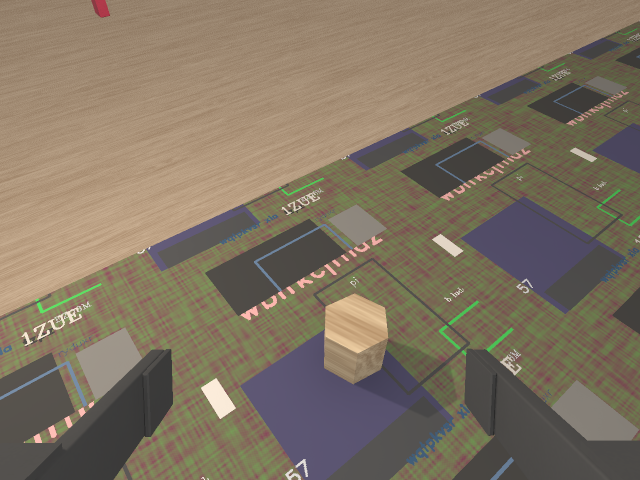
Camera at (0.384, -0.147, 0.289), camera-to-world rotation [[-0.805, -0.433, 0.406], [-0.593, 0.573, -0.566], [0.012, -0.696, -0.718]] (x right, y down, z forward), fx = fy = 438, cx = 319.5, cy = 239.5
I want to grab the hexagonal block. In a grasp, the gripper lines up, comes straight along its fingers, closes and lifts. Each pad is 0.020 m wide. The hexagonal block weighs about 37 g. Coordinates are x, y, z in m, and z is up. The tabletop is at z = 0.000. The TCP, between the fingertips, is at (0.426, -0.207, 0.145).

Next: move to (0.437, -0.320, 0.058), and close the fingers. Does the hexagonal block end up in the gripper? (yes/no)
no

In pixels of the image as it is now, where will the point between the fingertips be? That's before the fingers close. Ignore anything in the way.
(407, 300)

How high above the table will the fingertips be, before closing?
0.058 m

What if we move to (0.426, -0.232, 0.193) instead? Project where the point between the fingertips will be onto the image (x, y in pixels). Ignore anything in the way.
(369, 242)

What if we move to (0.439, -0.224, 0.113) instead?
(318, 364)

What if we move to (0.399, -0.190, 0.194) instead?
(374, 394)

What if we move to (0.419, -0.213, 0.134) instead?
(343, 389)

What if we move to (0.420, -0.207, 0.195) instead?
(339, 301)

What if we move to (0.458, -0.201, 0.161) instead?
(235, 316)

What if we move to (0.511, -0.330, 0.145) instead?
(326, 139)

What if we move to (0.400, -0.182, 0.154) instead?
(340, 478)
